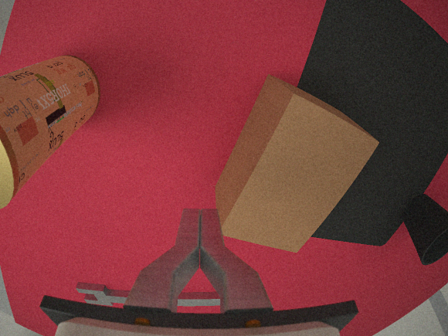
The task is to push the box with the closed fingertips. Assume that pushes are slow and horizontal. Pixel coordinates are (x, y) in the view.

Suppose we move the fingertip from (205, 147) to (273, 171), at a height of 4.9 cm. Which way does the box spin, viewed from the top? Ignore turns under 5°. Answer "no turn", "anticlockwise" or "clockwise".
no turn
